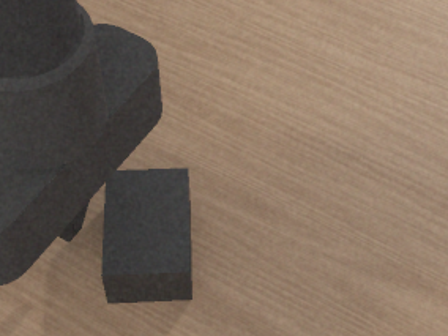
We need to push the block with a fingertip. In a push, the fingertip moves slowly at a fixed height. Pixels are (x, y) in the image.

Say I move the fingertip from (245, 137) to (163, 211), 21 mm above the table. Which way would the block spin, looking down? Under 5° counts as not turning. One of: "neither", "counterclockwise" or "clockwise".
counterclockwise
